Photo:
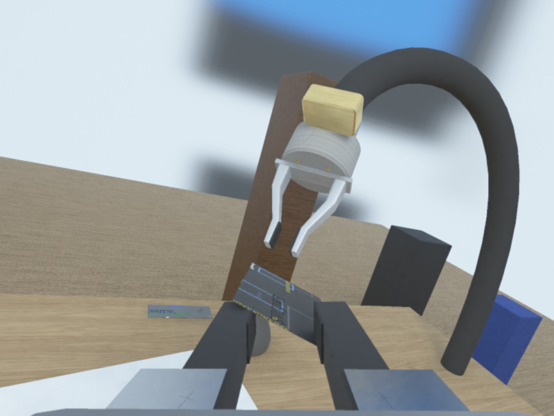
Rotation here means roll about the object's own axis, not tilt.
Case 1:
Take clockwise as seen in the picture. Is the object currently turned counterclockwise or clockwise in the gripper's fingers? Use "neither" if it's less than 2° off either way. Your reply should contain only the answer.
Clockwise
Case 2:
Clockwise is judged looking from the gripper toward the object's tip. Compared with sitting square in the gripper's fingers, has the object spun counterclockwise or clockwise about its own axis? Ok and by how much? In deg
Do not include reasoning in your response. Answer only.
28° clockwise
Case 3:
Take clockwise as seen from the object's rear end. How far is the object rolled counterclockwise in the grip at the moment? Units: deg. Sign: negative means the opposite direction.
-28
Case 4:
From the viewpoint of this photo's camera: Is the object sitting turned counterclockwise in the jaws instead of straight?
No
